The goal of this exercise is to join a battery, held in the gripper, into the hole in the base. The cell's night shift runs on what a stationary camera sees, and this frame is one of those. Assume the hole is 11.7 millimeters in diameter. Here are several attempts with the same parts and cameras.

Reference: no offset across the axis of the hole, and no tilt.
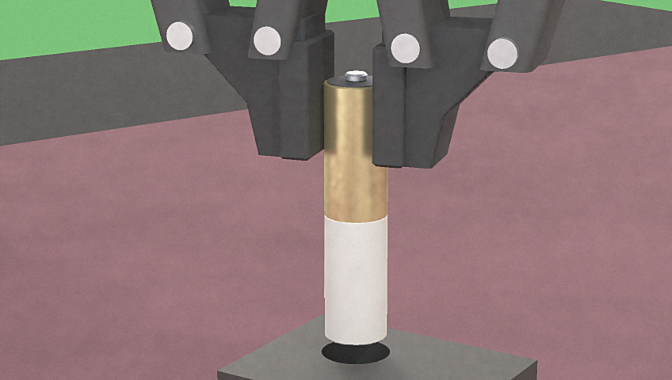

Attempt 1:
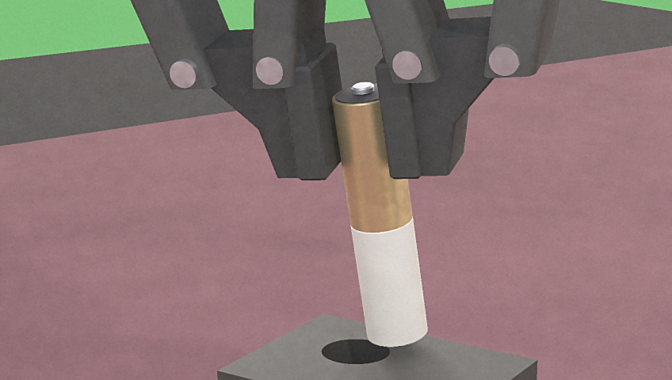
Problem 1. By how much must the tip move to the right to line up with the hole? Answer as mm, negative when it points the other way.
-7.1
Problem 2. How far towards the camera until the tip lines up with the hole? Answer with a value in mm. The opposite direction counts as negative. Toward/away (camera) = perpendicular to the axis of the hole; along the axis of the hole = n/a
4.1
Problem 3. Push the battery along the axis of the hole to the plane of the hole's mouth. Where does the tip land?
[397, 343]
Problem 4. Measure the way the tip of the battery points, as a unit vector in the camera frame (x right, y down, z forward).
[0.14, 0.92, 0.36]
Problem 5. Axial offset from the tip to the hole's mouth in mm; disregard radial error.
1.6 mm
